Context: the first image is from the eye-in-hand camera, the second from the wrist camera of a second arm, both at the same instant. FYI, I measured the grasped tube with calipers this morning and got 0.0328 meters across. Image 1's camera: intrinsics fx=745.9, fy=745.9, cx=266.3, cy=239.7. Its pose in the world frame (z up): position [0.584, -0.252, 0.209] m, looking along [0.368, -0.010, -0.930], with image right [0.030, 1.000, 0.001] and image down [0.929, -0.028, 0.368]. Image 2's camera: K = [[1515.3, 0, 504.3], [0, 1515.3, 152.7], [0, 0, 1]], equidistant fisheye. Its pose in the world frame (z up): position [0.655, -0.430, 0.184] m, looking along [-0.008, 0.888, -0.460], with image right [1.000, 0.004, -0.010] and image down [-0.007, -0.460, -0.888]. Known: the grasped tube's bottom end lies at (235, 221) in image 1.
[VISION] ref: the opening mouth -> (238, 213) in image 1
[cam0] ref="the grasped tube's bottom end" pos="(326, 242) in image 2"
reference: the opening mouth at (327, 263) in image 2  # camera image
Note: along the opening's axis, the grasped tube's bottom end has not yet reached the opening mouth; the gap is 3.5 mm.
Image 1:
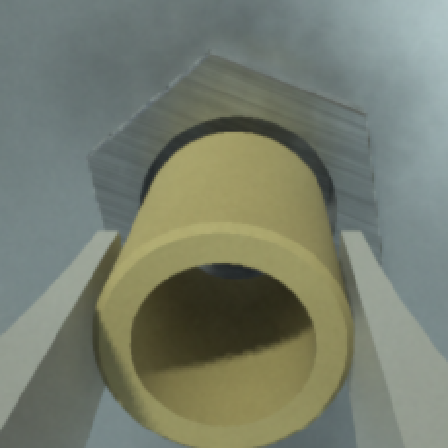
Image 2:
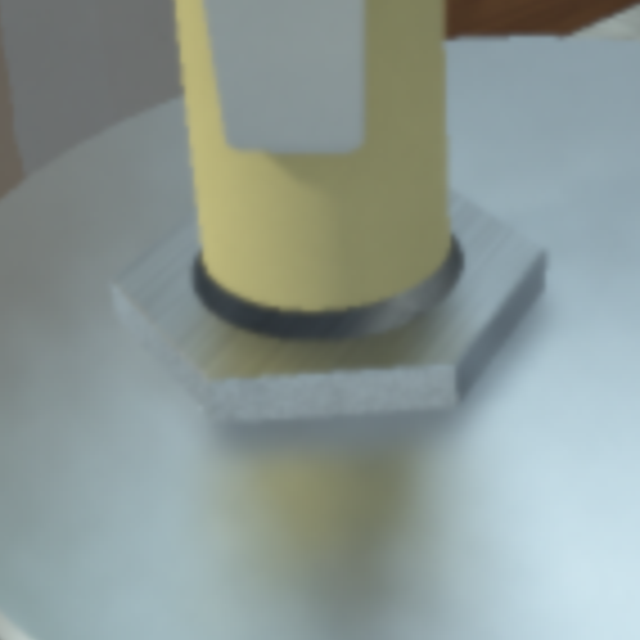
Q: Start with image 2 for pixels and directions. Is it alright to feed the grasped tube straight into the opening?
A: Yes. It's lined up and straight, so slide it straight in.
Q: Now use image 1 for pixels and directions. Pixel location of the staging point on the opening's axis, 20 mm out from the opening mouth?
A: (234, 255)
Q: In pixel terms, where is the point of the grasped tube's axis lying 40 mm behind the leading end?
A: (225, 327)
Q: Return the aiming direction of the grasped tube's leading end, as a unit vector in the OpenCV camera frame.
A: [0.00, -0.37, 0.93]
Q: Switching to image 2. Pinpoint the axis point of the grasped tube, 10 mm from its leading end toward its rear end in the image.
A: (321, 175)
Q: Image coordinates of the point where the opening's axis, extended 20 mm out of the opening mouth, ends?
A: (317, 129)
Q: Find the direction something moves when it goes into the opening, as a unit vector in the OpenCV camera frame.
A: [0.01, 0.89, 0.46]
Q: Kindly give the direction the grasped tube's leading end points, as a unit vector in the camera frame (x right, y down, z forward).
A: [0.01, 0.89, 0.46]
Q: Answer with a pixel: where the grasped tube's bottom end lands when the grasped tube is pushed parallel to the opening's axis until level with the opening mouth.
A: (328, 265)
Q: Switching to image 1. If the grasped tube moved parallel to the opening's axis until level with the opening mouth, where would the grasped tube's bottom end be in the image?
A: (236, 214)
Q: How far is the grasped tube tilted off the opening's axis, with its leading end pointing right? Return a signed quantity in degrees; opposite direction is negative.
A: 0
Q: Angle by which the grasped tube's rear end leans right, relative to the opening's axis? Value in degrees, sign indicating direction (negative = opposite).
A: 0
